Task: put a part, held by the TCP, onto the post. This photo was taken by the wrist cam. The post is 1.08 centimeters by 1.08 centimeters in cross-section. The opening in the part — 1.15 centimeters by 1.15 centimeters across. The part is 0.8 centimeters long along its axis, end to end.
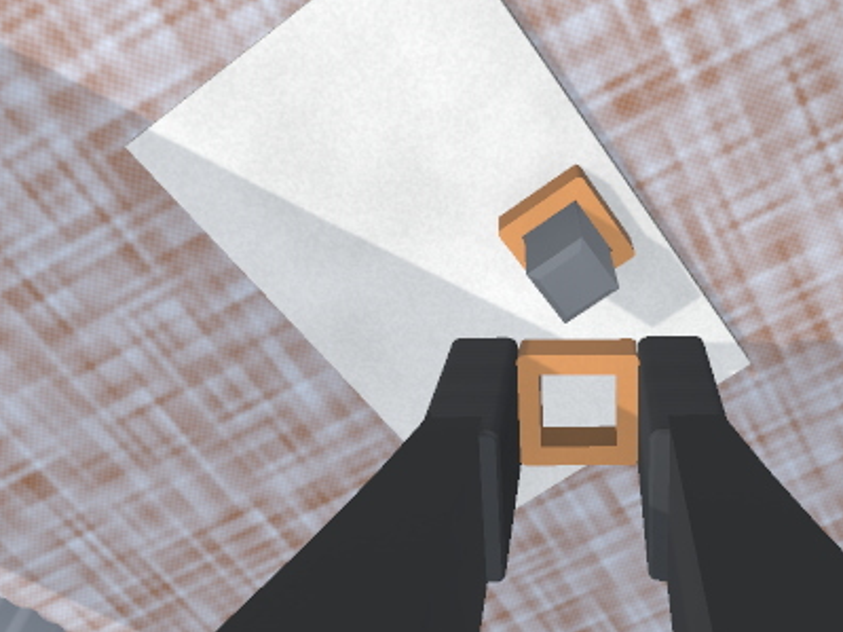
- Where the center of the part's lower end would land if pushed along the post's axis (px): (573, 353)
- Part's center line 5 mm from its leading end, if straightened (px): (581, 408)
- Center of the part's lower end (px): (579, 392)
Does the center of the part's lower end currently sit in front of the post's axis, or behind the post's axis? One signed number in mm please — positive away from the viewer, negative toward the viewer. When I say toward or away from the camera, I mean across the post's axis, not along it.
+12.2
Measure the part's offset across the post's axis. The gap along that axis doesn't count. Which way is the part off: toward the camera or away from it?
Away from the camera, 12.2 mm.
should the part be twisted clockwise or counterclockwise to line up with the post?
counterclockwise
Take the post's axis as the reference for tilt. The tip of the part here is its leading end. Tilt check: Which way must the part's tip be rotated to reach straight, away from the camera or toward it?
The tip must be rotated 8° toward the camera.
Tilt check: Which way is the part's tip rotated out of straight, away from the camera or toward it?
The tip is rotated 8° away from the camera.
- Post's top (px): (573, 284)
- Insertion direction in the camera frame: [-0.09, -0.50, 0.86]
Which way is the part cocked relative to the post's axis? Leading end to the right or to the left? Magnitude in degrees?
Right, 3 degrees
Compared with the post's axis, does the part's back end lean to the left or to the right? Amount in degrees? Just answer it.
Left, 3 degrees
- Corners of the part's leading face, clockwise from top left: (519, 338), (636, 337), (635, 444), (523, 445)
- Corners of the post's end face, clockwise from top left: (538, 279), (580, 251), (608, 290), (567, 317)
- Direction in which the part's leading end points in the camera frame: [-0.02, -0.38, 0.92]
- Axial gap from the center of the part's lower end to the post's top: 13.4 mm
